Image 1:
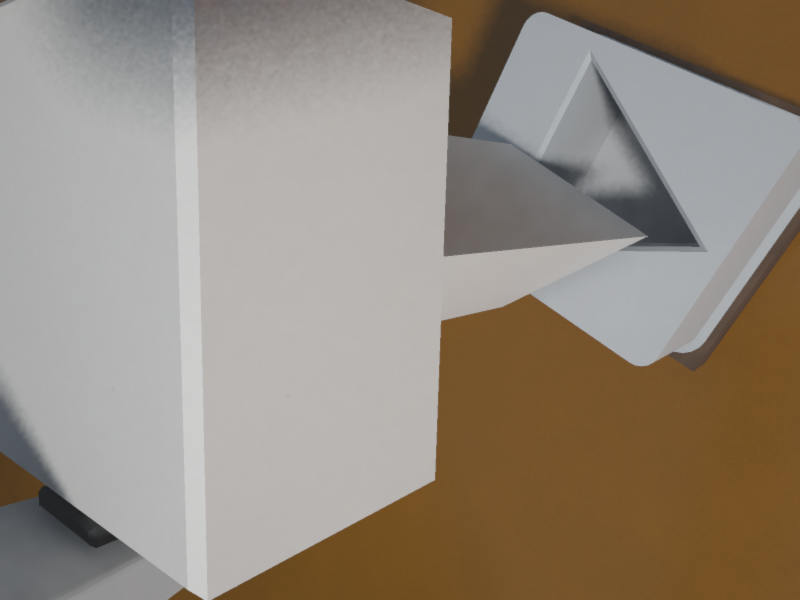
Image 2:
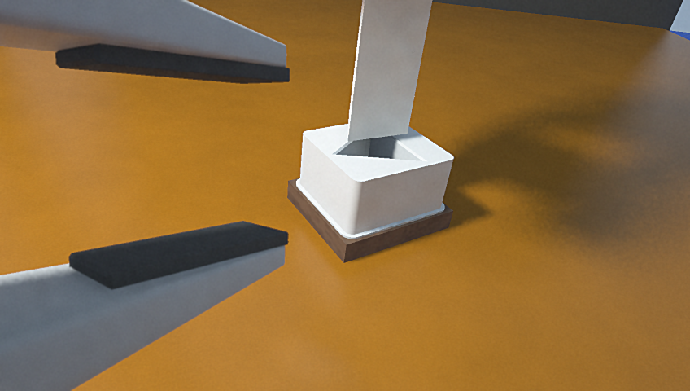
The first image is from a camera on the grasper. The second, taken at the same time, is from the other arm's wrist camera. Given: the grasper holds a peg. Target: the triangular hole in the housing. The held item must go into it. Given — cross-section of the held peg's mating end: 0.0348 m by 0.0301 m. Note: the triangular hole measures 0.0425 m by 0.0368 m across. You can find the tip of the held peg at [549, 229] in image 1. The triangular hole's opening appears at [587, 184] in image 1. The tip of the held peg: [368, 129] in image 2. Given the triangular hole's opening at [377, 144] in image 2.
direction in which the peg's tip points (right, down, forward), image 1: [0.64, -0.10, 0.76]
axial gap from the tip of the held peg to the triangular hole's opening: 3.1 mm
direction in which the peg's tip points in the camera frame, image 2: [-0.10, 0.86, 0.51]
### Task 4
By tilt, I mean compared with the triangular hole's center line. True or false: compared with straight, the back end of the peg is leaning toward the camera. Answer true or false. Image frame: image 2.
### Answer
false
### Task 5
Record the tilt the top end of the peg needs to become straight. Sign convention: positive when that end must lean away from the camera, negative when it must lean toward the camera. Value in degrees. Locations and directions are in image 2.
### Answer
-2°
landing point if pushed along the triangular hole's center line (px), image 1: [555, 229]
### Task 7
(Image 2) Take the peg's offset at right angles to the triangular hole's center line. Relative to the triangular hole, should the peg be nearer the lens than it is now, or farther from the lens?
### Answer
Nearer
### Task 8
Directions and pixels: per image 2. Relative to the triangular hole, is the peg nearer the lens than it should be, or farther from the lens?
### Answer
Farther
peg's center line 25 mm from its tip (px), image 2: [374, 81]
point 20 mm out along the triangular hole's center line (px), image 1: [543, 179]
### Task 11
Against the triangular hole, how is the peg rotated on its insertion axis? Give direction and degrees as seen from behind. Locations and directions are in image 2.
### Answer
Anticlockwise 26°
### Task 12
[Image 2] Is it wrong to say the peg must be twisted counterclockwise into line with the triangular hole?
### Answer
Yes
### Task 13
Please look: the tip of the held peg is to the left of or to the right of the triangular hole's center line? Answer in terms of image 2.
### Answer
left
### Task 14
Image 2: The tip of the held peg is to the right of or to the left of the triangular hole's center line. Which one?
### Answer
left
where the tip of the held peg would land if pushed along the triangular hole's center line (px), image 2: [367, 135]
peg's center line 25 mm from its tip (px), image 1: [482, 233]
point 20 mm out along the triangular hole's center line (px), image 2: [383, 107]
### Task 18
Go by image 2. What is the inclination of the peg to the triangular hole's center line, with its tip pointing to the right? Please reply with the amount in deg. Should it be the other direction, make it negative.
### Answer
0
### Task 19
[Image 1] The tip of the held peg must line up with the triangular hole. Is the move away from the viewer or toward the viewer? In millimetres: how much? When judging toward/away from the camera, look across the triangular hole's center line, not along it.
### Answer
6.1 mm toward
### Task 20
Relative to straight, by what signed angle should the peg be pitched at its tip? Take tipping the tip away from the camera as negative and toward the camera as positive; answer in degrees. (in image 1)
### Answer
-2°
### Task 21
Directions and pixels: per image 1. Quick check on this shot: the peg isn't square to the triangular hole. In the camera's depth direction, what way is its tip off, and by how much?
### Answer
Toward the camera, 2°
